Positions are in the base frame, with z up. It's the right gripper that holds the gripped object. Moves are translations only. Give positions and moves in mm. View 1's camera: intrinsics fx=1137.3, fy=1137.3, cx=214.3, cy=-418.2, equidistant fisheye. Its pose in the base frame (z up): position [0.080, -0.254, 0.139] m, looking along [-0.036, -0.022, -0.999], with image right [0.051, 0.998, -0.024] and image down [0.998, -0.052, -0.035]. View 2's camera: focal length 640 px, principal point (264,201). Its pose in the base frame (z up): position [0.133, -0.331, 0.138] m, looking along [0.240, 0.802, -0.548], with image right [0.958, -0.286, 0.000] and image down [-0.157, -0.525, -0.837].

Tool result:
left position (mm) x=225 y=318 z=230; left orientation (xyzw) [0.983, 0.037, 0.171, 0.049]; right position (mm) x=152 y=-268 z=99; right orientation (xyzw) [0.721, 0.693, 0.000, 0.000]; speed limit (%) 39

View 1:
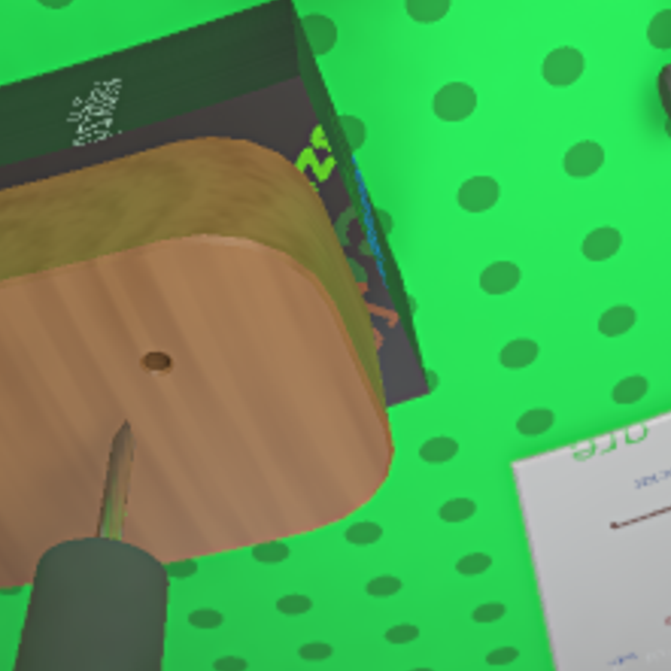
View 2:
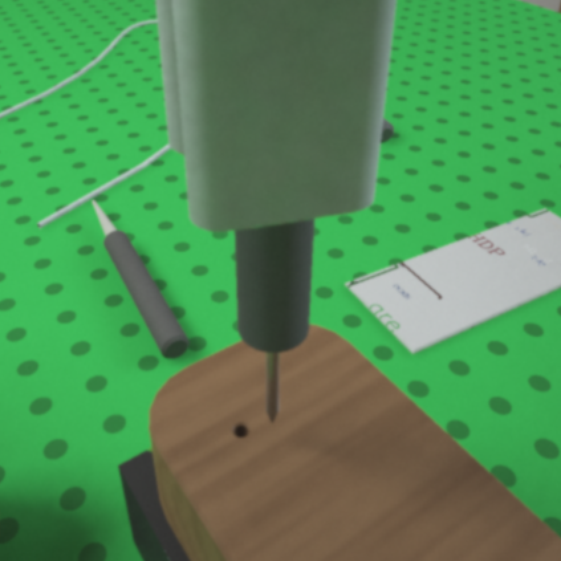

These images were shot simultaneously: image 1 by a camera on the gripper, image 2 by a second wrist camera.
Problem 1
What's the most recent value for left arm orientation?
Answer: [0.983, 0.037, 0.171, 0.049]

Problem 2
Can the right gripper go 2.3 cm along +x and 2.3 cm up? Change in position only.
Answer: x=23 y=0 z=23
